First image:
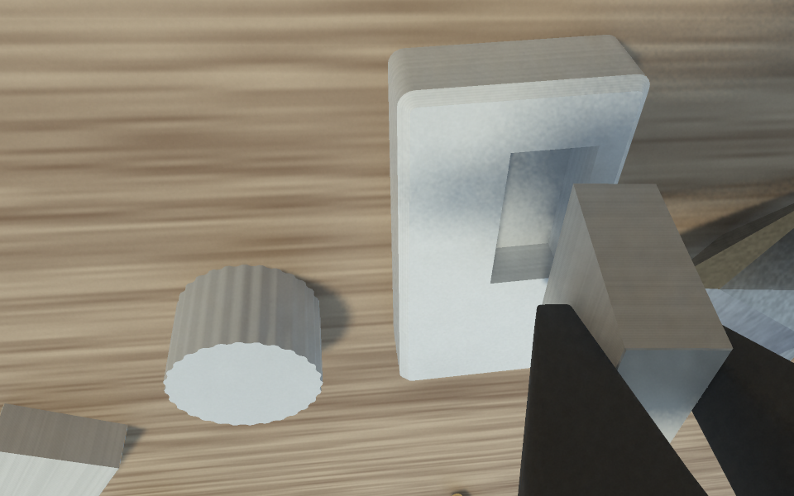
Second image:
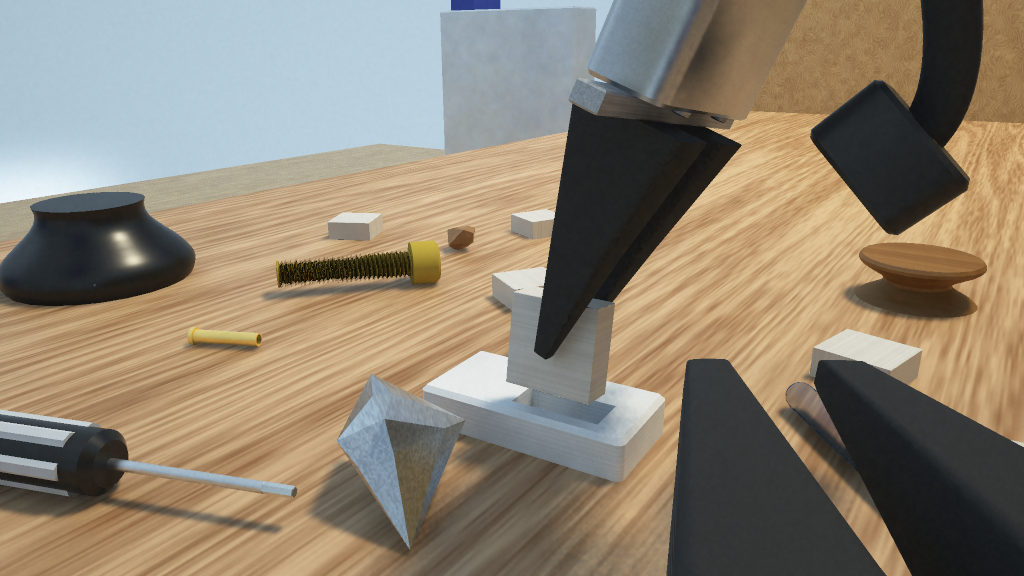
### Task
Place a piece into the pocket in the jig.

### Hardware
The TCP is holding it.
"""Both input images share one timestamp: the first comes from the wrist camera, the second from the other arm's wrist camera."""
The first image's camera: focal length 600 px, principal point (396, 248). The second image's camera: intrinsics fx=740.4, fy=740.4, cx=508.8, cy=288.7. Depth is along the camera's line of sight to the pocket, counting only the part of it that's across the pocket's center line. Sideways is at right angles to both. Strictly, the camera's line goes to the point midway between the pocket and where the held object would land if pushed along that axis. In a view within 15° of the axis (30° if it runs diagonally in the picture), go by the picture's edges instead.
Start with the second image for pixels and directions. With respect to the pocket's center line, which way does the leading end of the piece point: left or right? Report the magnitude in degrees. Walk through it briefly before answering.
Leading end at (555, 388)
10 mm back along its center line: (557, 360)
If it were straight, that would be at (555, 360)
The difference has a component of 2.3 px right
At about 3.0 px/mm, that's 2.3 / 3.0 = 0.8 mm
Its back end leans asin(0.8 / 10) = 5° that way, so its leading end points left
Answer: Left, 5°

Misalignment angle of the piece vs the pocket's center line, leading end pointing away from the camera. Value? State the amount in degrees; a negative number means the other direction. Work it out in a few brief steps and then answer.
If it were straight, the piece would be seen about 64° from end-on
It's seen about 70° from end-on
Its back end leans 70 - 64 = 6° farther from the camera, so its leading end points closer to the camera
Answer: -6

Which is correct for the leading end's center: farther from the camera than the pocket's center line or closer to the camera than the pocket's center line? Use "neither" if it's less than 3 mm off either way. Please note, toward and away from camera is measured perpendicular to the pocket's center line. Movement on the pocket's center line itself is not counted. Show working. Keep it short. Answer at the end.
The second image: leading end at (555, 388), pocket at (563, 403)
The first image: leading end at (592, 252), pocket at (539, 221)
Let g be the gap along the axis, d the offset away from the second image's camera, and s the offset to the right in the second image
s ≈ -3.0 mm
In the second image it looks 5.1 mm out along the axis: 0.89 g + 0.46 d = 5.1
In the first image it looks 6.4 mm across the axis (right is positive): -1.0 d - 0.05 s = 6.4
Solving: g = 9.0 mm, d = -6.2 mm
Answer: Closer

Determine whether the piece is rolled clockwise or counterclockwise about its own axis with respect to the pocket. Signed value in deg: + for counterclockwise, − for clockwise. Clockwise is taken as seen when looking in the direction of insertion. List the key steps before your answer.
Across its leading end, its midline runs from (515, 377) to (596, 399)
Matched to the pocket, that would run from (515, 377) to (596, 399)
So it's rolled about 0°
Answer: 0

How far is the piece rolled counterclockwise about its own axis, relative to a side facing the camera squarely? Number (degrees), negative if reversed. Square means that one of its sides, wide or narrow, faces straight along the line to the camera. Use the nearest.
-26
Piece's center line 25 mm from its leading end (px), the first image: (629, 373)
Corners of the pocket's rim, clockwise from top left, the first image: (510, 153), (599, 145), (561, 276), (490, 283)
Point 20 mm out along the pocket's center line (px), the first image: (573, 305)
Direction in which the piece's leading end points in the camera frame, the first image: [0.01, -0.71, 0.71]
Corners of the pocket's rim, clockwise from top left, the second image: (511, 400), (533, 384), (616, 406), (597, 424)
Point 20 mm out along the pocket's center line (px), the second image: (564, 350)
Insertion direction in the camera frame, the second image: [0.01, 0.95, 0.32]
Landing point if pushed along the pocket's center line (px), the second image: (554, 411)
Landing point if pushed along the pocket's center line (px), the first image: (575, 217)
